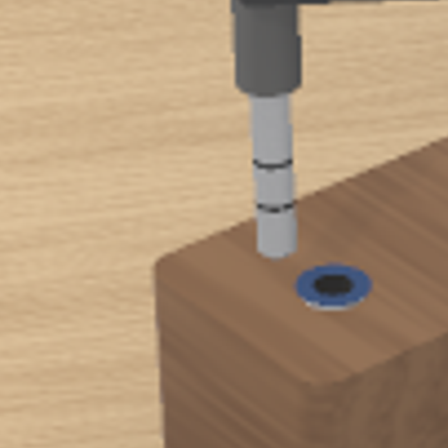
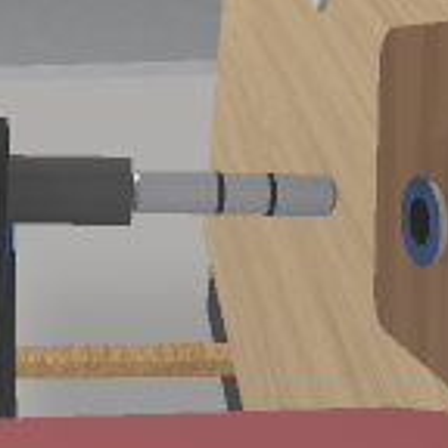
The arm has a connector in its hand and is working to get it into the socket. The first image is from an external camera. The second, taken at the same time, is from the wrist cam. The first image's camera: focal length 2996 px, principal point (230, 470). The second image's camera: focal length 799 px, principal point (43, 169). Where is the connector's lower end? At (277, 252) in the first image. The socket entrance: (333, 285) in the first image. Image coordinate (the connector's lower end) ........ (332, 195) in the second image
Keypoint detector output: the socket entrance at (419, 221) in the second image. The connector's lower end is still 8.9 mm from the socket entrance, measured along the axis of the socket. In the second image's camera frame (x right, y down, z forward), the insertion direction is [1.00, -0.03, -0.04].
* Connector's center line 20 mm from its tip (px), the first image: (272, 140)
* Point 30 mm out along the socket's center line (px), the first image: (330, 123)
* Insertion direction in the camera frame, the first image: [0.04, 0.81, 0.59]
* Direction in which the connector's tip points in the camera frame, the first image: [0.05, 0.83, 0.55]
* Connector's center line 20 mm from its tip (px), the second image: (197, 192)
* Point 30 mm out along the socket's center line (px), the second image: (199, 226)
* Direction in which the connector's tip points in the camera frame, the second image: [1.00, 0.02, -0.02]
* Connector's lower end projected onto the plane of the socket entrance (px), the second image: (393, 194)
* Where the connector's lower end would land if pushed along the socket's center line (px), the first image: (279, 299)
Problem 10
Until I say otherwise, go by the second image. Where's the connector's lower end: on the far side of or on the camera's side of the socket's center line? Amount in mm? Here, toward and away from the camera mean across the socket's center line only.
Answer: 8.7 mm to the far side
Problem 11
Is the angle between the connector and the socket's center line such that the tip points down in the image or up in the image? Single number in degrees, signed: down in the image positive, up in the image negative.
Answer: 3
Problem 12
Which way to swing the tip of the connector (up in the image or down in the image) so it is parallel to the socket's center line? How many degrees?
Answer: 3 degrees up
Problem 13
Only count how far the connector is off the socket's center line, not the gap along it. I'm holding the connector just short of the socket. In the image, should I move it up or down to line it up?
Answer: down
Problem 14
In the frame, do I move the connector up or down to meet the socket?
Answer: down
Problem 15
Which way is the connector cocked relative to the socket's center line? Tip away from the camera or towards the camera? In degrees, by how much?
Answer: 1 degree away
